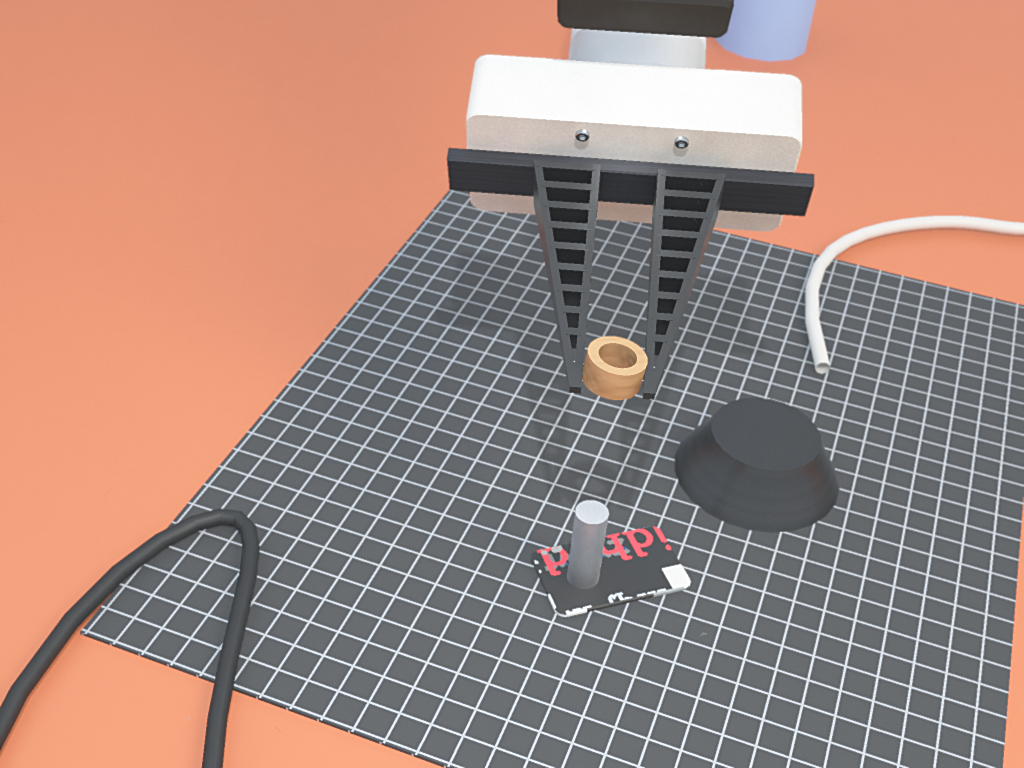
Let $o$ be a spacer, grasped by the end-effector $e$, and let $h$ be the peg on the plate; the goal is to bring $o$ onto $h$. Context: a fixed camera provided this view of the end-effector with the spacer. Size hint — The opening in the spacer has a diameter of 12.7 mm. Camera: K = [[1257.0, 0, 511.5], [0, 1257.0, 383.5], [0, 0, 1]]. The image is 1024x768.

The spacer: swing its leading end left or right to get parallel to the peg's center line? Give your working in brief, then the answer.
Leading end at x=610, y=380
10 mm back along its center line: x=617, y=357
If it were straight, that would be at x=614, y=356
The difference has a component of 3.4 px right
At about 3.12 px/mm, that's 3.4 / 3.12 = 1.1 mm
Its tail end leans asin(1.1 / 10) = 6° that way, so its leading end points left
=> right

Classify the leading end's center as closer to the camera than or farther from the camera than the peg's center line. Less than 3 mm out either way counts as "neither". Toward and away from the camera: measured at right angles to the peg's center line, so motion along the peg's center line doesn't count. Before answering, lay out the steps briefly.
Leading end at x=610, y=380, peg at x=592, y=512
Gap along the axis ≈ 64.3 mm
Pushed straight on, it lands at x=590, y=519
Its miss has a component of 7.4 px closer to the camera
Scale that way ≈ 1.97 px/mm
Offset = 7.4 / 1.97 = 3.8 mm
=> closer
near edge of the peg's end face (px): x=590, y=523
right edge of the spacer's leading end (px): x=639, y=387
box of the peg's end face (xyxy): [575, 500, 608, 524]
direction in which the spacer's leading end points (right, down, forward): [-0.17, 0.75, 0.64]
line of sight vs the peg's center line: 45°
